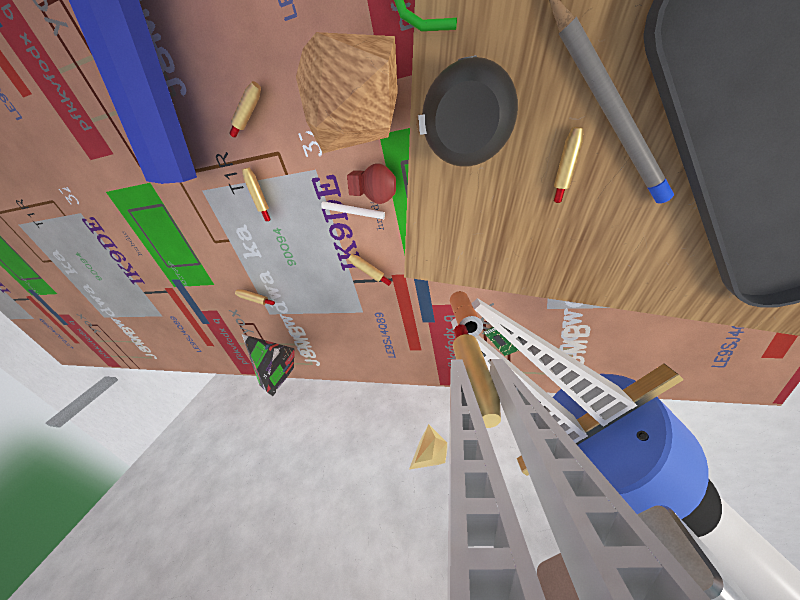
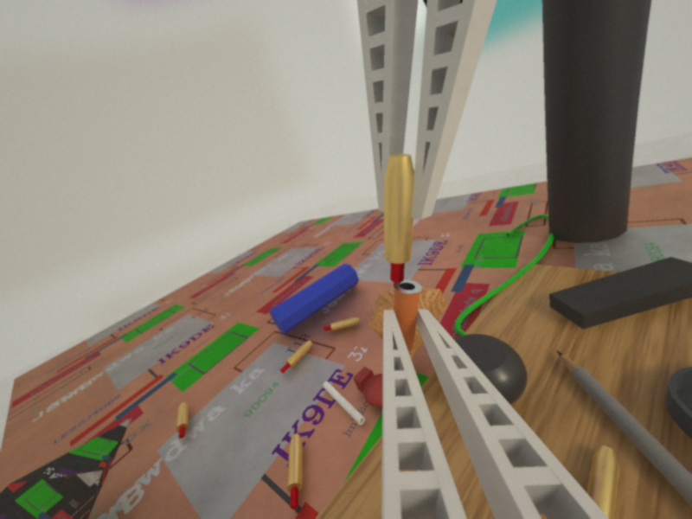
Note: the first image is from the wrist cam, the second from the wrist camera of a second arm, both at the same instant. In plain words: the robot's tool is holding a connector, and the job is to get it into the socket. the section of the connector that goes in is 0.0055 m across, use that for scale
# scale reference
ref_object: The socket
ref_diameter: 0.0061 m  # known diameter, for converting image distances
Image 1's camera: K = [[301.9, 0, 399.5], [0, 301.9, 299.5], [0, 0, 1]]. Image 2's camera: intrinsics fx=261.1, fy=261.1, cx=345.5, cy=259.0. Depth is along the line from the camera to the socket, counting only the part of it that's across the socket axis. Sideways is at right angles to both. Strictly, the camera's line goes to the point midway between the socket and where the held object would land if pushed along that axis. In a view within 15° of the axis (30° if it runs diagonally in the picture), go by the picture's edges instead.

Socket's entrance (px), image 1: (470,327)
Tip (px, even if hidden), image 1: (459,328)
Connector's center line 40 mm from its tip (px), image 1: (483,401)
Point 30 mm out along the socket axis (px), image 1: (488,369)
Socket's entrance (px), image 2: (407,286)
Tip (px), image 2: (397,280)
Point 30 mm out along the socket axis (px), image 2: (414,210)
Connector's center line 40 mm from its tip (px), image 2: (399,179)
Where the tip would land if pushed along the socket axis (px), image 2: (397,282)
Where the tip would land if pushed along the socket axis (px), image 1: (459,327)
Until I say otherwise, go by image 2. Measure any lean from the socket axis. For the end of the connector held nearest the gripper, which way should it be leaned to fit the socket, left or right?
right
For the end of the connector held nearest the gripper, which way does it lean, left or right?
left
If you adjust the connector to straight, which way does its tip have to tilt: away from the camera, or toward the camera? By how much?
Toward the camera, 6 degrees
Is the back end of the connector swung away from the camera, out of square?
No
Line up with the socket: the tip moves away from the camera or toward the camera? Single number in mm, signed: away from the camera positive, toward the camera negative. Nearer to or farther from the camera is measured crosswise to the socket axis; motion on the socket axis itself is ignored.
-2
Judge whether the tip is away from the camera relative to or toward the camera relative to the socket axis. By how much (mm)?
Away, 2 mm
